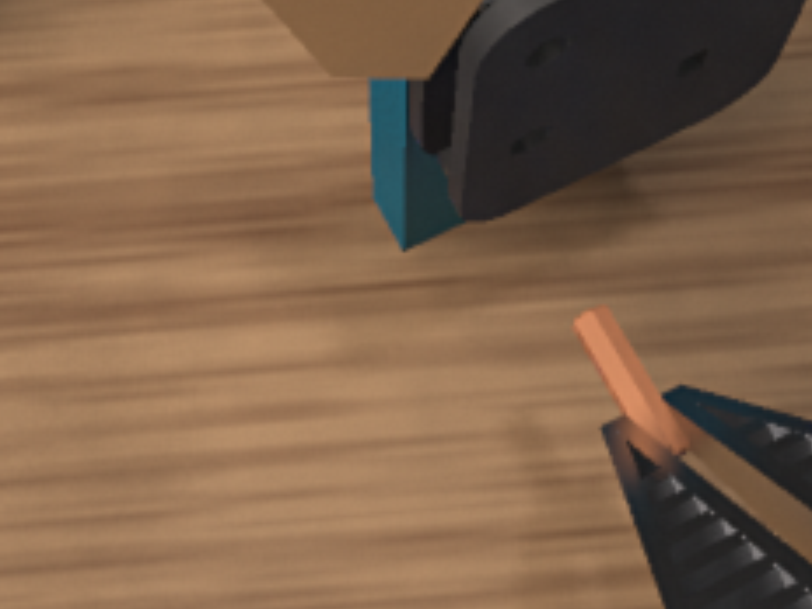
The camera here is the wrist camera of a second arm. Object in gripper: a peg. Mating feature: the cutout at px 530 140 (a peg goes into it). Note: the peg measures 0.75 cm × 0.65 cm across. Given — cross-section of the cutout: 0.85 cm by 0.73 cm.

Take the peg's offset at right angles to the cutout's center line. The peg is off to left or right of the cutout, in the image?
Left
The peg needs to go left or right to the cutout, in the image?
Right
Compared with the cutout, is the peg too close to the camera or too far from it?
Too far
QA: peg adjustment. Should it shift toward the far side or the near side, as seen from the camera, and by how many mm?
Near side, 27.6 mm
